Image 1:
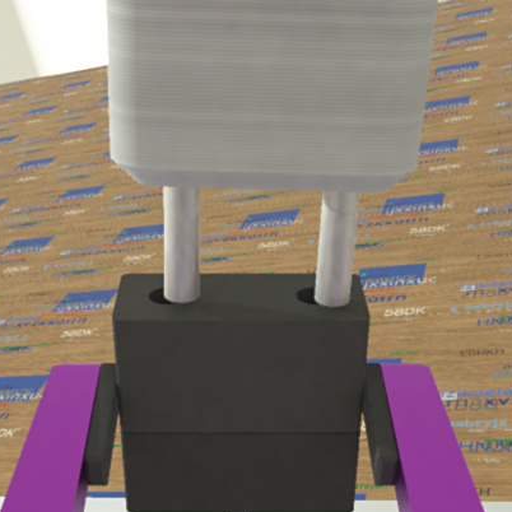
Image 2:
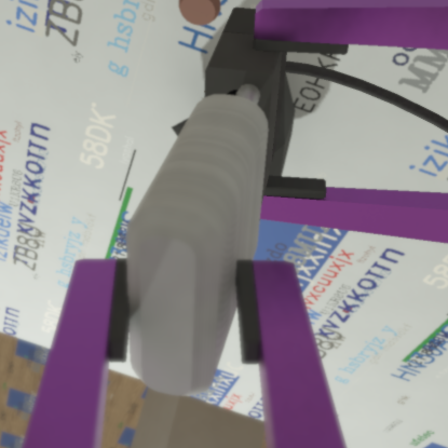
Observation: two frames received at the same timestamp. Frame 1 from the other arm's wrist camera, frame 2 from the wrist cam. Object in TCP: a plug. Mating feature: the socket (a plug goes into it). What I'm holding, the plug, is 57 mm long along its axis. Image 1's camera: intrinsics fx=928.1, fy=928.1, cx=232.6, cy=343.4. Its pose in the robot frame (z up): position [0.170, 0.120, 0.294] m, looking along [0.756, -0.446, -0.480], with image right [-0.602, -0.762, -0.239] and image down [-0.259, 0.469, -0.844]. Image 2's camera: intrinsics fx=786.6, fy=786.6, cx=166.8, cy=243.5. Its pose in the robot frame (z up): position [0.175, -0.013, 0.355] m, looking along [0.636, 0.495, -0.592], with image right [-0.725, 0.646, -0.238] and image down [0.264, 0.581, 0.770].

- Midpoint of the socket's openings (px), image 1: (240, 295)
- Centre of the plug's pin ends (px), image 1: (256, 300)
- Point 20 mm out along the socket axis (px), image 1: (241, 145)
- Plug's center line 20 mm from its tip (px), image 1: (264, 145)
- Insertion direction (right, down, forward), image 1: [0.00, 0.86, 0.51]
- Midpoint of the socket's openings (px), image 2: (234, 142)
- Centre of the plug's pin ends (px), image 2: (246, 136)
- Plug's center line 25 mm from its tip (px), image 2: (217, 203)
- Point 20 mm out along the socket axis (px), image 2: (216, 197)
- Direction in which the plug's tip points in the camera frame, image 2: [0.28, -0.57, 0.77]
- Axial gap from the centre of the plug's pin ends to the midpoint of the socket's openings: 0.0005 m
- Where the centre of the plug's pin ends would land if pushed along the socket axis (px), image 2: (246, 135)
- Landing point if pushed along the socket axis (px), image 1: (256, 304)
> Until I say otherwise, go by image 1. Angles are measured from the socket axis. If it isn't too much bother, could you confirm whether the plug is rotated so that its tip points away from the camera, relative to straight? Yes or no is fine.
No
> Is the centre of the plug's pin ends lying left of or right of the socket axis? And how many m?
Right, 0.0021 m
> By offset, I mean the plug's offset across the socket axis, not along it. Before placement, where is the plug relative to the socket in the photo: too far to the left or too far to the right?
It's too far to the right.
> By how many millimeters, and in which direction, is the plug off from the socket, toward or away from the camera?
2.3 mm toward the camera
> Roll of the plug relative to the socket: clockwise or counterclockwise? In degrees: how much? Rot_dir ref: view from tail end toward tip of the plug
Counterclockwise, 0.1 degrees
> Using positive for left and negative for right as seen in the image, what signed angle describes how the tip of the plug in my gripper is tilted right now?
1.7°
